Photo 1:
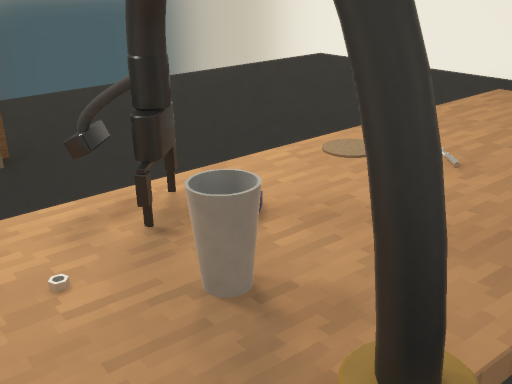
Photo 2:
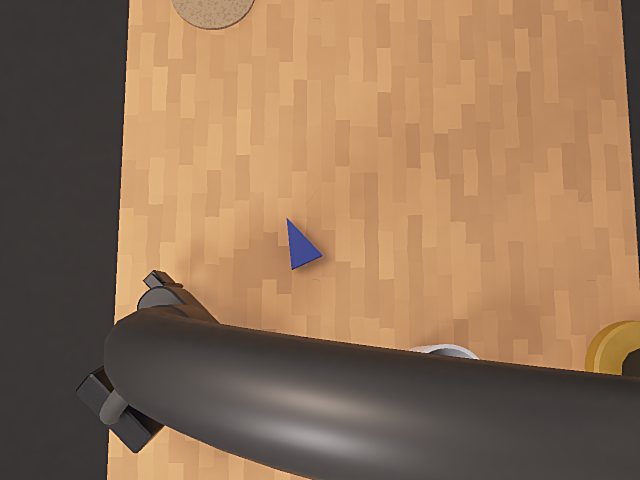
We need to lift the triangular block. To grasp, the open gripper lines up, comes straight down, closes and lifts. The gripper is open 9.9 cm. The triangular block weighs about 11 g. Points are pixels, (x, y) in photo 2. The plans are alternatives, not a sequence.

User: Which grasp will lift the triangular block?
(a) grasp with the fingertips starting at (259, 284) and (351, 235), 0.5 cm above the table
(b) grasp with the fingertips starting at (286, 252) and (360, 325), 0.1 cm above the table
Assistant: (a)

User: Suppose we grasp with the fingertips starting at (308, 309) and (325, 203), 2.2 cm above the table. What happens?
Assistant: The fingers miss it, and close on air.

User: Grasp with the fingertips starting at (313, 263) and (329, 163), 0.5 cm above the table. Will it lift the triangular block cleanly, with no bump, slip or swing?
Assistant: No
